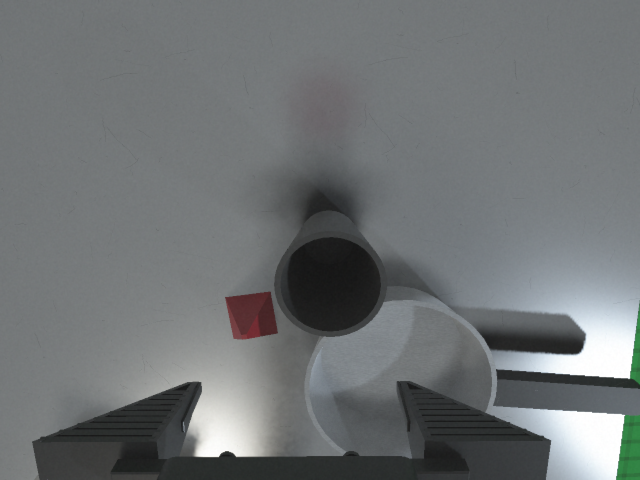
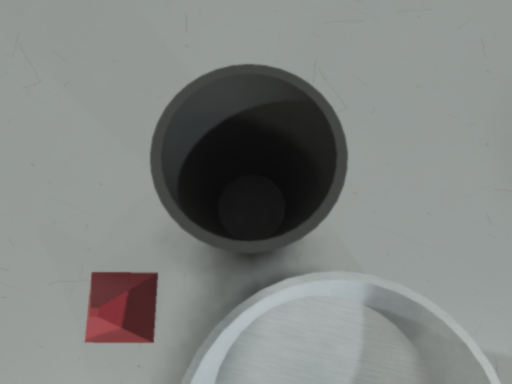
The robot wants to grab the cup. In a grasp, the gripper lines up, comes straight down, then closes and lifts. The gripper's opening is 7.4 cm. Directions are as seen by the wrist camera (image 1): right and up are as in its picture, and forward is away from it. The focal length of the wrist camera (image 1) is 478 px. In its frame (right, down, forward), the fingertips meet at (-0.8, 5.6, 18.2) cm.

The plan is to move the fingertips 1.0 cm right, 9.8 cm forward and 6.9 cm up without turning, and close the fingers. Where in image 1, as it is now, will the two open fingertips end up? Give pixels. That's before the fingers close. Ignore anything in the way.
(260, 217) and (387, 216)

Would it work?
No
